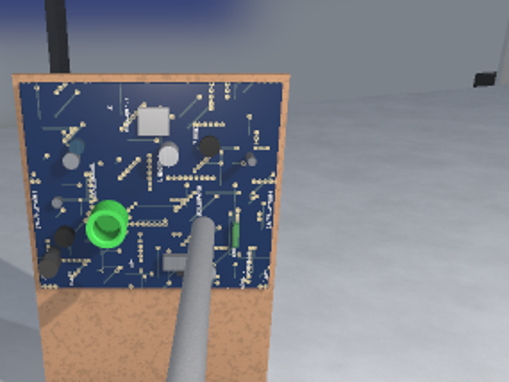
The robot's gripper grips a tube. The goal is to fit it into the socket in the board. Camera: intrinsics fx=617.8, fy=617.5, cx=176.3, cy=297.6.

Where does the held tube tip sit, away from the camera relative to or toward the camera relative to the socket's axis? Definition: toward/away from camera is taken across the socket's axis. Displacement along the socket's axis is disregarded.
toward
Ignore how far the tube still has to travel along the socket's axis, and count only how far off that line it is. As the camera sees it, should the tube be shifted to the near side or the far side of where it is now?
the far side
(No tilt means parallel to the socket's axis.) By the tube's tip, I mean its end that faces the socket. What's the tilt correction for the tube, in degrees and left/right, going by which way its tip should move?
4.4° left
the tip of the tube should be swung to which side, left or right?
left
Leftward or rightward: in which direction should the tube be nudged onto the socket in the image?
Leftward
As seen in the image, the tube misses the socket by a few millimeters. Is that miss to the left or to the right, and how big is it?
To the right, 32 mm
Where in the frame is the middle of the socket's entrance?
(106, 229)
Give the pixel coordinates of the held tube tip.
(203, 227)
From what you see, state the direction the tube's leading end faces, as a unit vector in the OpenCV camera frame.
[0.08, -0.44, 0.90]
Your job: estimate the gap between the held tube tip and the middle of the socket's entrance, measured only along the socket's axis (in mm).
30 mm
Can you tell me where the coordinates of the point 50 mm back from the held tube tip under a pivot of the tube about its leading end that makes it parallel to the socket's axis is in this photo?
(211, 297)
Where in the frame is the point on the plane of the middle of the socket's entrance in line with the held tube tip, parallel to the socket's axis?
(200, 199)
